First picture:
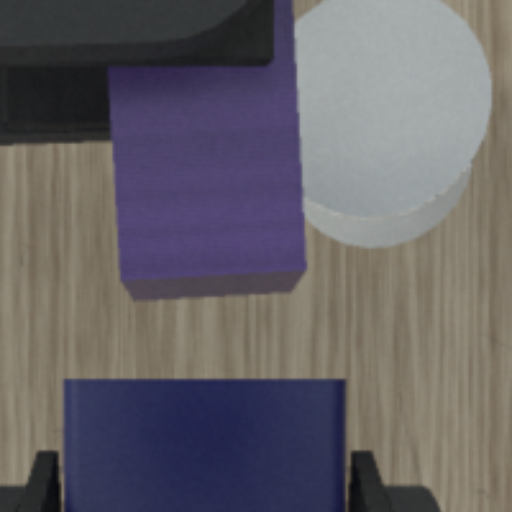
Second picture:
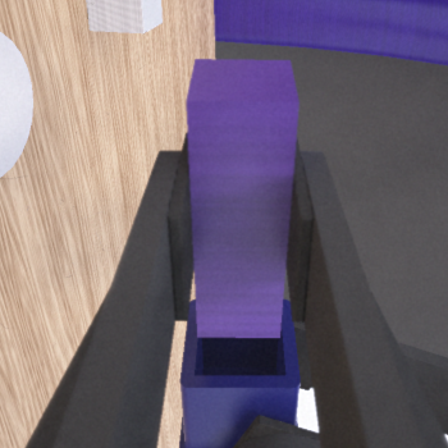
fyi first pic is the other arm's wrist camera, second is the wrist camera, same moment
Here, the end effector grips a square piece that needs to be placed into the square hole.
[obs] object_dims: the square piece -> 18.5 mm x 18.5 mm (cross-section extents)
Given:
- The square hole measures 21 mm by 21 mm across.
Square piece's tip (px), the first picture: (213,287)
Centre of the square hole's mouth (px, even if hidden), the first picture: (204,384)
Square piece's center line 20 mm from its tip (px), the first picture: (202,99)
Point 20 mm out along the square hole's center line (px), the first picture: (204,196)
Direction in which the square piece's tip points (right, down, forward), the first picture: [0.06, 1.00, 0.04]
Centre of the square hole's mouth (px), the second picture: (240,339)
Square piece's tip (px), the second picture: (239,305)
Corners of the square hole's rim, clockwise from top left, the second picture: (200,307), (280,307), (286,376), (194,375)
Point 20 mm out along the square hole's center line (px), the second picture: (240,277)
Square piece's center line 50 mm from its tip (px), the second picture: (242,120)
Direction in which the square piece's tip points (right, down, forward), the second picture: [-0.02, 0.85, 0.53]
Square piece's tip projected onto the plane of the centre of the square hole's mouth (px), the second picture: (238,336)
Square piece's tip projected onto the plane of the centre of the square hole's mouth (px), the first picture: (213,384)
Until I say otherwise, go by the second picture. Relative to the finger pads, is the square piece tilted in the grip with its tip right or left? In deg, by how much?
0°
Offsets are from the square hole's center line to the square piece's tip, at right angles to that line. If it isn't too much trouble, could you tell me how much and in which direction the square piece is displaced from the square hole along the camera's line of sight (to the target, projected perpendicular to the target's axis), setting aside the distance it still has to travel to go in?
1 mm away from the camera
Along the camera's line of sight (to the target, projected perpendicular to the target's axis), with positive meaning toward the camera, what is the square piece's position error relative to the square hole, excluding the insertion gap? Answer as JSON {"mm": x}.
{"mm": -1}
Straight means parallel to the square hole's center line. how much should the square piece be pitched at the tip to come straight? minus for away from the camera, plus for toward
+3°
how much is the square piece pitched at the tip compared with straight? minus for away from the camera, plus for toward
-3°
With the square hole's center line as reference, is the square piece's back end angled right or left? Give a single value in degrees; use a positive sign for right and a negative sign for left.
0
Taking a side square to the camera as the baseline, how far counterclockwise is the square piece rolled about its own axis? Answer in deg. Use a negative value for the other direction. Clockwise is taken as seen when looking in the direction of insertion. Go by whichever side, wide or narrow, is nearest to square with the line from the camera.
0
